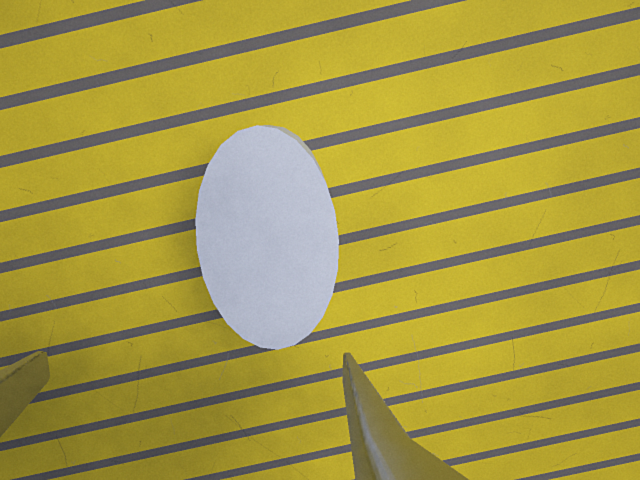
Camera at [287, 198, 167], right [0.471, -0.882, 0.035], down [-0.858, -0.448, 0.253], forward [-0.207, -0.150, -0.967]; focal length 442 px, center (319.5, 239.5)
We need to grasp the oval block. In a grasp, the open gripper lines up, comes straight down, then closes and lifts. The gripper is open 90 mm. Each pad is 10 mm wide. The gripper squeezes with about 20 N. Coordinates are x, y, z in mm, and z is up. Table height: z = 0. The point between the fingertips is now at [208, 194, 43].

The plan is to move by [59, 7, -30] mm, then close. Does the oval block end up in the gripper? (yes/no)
yes
